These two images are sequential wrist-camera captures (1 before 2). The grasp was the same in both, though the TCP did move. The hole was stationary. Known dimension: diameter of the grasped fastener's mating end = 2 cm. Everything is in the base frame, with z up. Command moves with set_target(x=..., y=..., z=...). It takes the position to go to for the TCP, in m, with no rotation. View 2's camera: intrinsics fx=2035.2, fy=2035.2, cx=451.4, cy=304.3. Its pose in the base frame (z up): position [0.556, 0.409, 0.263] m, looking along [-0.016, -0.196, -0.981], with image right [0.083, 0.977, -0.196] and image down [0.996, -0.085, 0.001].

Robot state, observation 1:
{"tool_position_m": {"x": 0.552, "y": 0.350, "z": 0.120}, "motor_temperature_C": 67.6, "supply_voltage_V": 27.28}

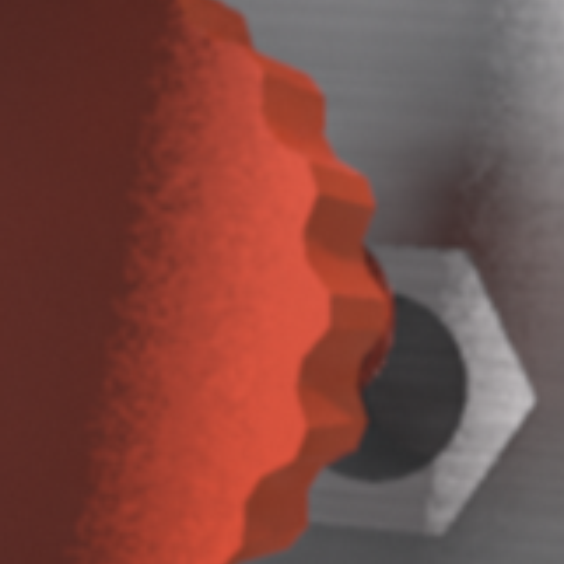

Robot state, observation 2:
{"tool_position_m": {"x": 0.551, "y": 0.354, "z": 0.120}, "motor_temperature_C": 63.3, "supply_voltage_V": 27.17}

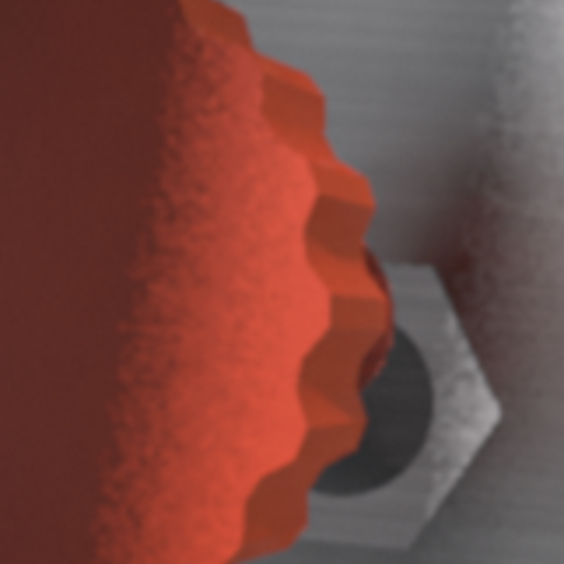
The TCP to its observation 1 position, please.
set_target(x=0.552, y=0.350, z=0.120)
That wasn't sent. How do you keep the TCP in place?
set_target(x=0.551, y=0.354, z=0.120)
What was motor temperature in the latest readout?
63.3 C
